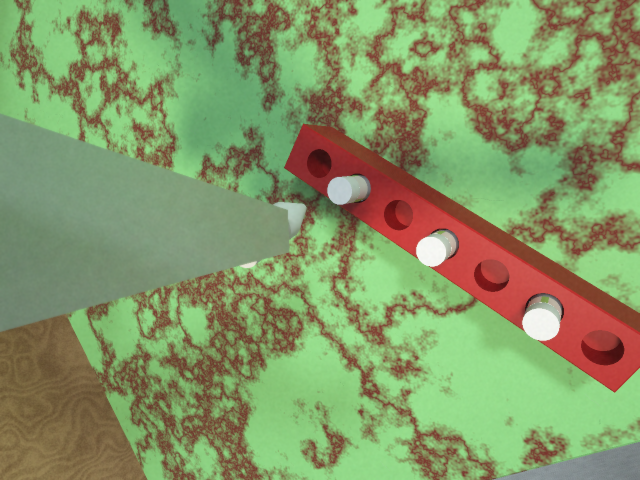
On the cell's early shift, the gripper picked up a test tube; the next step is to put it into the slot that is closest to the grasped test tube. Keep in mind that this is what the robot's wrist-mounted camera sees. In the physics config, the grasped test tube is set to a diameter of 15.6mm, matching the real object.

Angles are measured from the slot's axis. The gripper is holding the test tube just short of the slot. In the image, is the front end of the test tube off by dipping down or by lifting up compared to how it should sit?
up
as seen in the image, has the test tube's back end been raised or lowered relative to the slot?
it's been lowered.
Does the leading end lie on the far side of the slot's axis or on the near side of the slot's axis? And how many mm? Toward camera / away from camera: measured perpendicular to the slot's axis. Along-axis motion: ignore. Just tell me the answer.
Far side, 9.1 mm
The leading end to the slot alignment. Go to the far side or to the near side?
Near side
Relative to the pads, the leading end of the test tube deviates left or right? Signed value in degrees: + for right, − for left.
+5
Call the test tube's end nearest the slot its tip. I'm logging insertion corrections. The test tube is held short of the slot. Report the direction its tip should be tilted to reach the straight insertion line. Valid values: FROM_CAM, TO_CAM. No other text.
FROM_CAM
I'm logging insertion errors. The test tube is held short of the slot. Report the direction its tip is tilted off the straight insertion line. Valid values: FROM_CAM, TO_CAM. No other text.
TO_CAM
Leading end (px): (302, 207)
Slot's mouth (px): (398, 215)
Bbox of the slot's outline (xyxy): [384, 199, 413, 230]
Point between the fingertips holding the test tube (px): (259, 233)
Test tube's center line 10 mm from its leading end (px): (289, 216)
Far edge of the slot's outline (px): (384, 218)
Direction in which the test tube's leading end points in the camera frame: [0.50, -0.41, 0.76]
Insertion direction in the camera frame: [0.50, -0.16, 0.85]
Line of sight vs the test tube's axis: 40°
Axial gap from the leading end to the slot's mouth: 84.2 mm
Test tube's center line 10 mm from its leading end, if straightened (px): (289, 210)
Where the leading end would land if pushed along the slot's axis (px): (378, 193)
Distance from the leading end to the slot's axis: 17.6 mm
